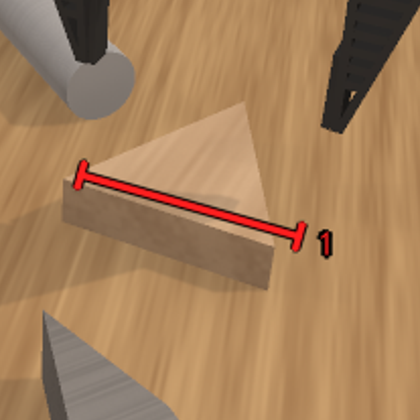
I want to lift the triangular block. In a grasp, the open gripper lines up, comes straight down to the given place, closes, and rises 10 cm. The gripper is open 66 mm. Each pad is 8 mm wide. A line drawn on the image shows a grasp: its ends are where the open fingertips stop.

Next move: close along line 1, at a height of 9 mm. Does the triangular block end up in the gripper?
Yes.
